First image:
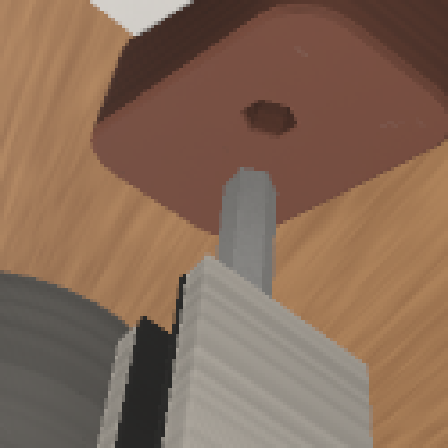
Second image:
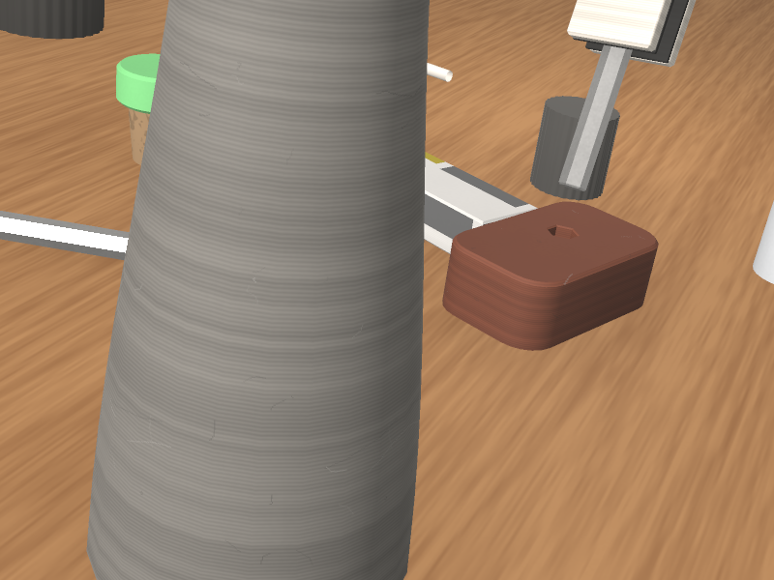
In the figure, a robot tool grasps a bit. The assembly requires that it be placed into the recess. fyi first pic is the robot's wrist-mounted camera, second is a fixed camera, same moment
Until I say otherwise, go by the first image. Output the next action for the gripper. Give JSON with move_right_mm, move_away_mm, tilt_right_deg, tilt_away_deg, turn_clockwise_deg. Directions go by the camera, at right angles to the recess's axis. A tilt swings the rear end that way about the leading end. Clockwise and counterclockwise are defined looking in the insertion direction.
{"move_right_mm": 0.1, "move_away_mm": 0.0, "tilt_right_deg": -5, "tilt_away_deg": 25, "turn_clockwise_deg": 3}
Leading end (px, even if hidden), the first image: (250, 187)
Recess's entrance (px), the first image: (270, 119)
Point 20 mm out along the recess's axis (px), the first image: (238, 238)
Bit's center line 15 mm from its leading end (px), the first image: (246, 250)
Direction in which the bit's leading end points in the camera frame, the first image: [0.05, -0.53, 0.84]
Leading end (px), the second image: (571, 187)
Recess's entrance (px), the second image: (562, 231)
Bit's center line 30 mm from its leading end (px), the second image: (610, 69)
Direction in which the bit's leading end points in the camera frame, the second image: [-0.31, 0.95, 0.05]
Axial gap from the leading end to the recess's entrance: 12 mm
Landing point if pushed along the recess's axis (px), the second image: (562, 231)
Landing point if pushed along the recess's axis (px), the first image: (269, 119)
